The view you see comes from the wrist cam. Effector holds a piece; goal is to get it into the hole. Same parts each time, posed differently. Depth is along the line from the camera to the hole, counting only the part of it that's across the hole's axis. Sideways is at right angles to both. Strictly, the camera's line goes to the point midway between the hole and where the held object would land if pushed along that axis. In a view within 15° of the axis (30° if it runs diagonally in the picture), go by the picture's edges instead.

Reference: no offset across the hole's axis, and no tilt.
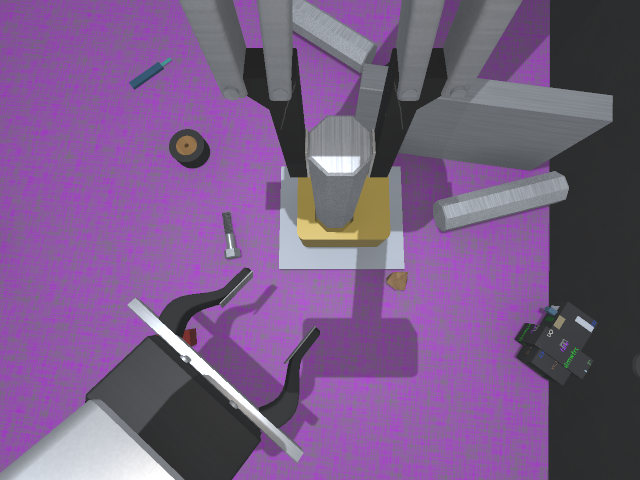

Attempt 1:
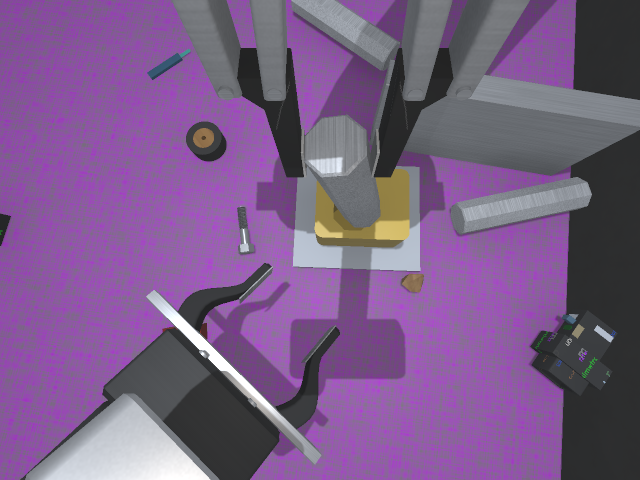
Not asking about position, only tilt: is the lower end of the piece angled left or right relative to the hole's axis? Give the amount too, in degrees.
11 degrees right

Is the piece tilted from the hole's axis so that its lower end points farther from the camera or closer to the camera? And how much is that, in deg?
4 degrees farther
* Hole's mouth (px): [353, 211]
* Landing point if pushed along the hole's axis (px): [361, 211]

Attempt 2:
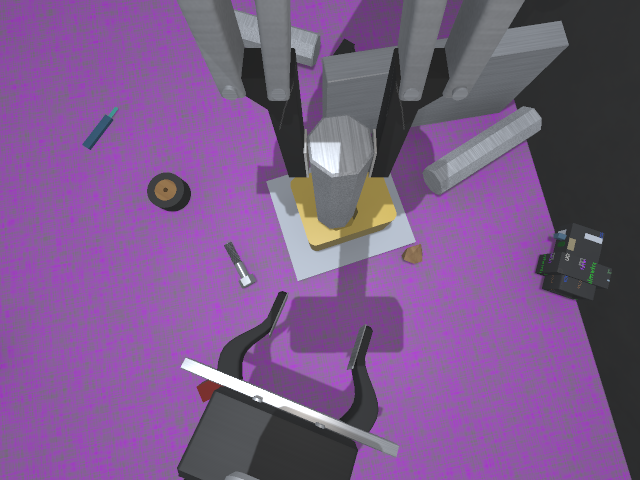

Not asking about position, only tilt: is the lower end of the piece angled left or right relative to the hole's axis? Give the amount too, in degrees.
1 degree right

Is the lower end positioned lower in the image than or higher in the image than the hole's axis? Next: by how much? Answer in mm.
1.7 mm lower

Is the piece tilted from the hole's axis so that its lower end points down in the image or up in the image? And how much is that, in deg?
1 degree down
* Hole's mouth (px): [337, 210]
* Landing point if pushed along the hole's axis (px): [334, 212]

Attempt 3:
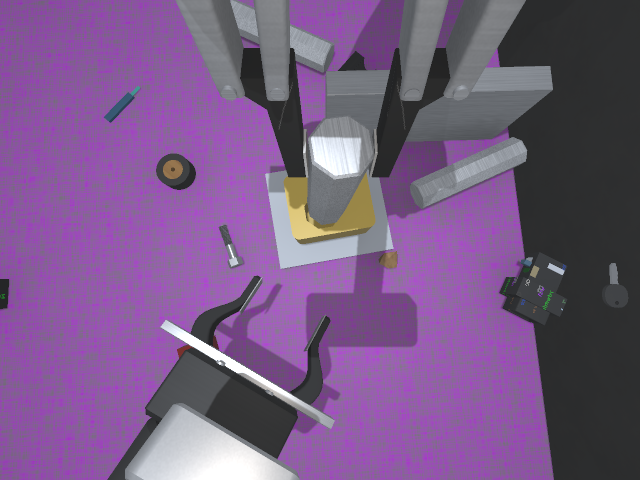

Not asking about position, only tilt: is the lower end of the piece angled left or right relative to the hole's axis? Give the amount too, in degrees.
3 degrees left

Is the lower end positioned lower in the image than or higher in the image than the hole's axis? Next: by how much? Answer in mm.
3.3 mm lower

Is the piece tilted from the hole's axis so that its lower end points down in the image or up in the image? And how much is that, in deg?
1 degree down
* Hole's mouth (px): [322, 210]
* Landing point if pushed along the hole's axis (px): [325, 214]

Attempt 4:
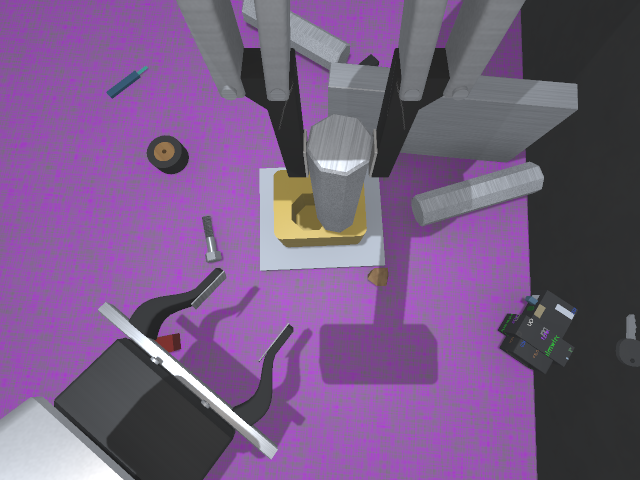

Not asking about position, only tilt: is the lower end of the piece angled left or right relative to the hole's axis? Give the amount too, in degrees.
0 degrees

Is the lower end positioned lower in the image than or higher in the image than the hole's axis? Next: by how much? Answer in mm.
4.5 mm lower

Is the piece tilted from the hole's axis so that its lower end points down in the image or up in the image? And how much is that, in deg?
1 degree down
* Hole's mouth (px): [310, 211]
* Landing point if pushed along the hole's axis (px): [336, 217]

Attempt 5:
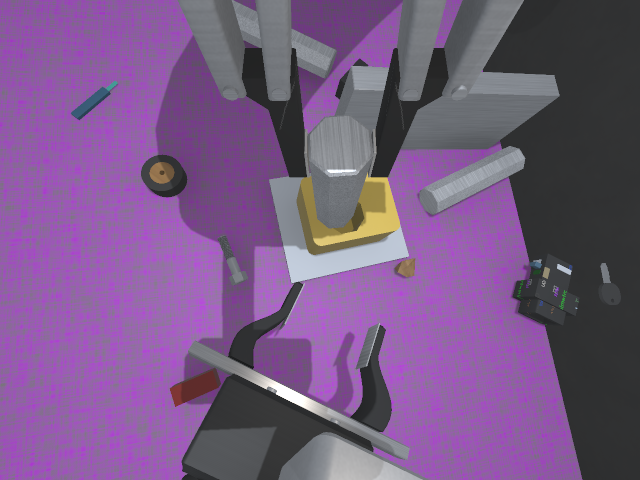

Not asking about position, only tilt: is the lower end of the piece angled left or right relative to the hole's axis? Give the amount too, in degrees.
10 degrees right

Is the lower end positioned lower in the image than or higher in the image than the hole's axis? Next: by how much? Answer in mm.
0.1 mm higher

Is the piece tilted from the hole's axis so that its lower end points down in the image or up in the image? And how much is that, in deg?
3 degrees up
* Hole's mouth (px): [344, 214]
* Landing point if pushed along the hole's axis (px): [332, 213]

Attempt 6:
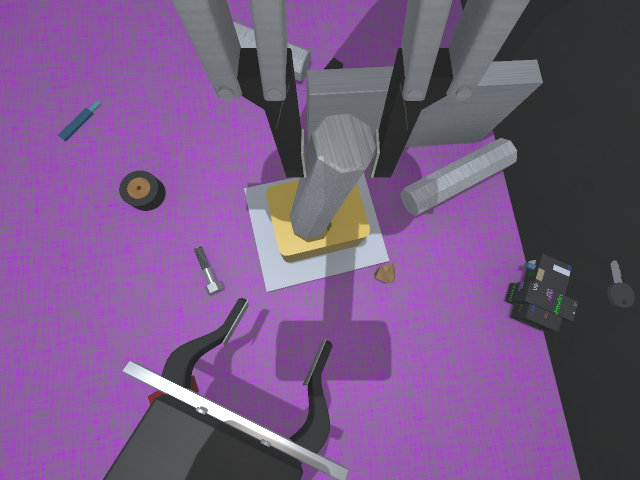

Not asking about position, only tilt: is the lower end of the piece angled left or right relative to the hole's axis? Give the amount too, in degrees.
7 degrees left

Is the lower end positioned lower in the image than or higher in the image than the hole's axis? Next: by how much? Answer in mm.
0.9 mm lower

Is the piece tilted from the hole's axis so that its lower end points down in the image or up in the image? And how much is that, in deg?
3 degrees down
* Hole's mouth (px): [311, 222]
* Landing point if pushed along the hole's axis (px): [308, 223]

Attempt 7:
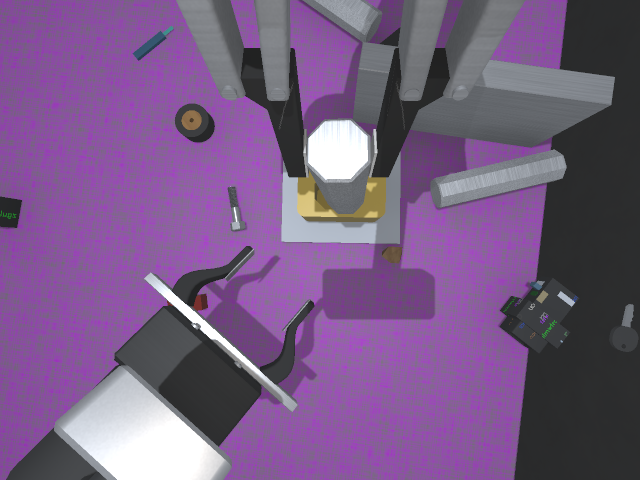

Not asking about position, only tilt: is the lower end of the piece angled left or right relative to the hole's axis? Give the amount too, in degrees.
3 degrees right

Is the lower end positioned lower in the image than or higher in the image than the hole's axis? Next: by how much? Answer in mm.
7.6 mm lower

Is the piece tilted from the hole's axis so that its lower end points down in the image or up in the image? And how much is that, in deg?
0 degrees
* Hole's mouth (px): [332, 191]
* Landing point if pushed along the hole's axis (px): [345, 200]
